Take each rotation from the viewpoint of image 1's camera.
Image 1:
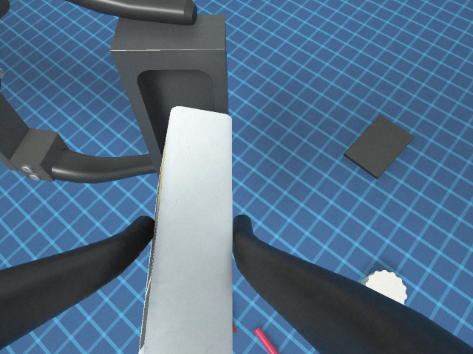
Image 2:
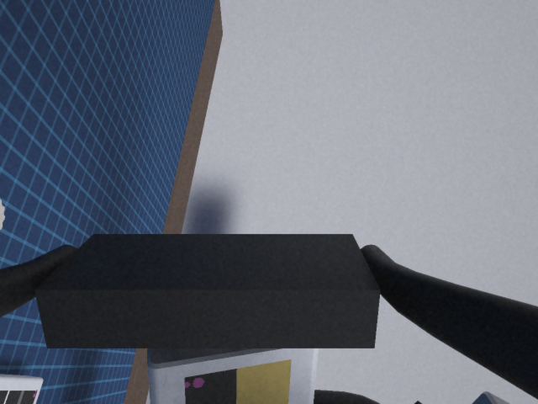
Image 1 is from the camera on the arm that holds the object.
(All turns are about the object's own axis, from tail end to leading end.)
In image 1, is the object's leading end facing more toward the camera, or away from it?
away
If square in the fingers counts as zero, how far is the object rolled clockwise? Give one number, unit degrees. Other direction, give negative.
16
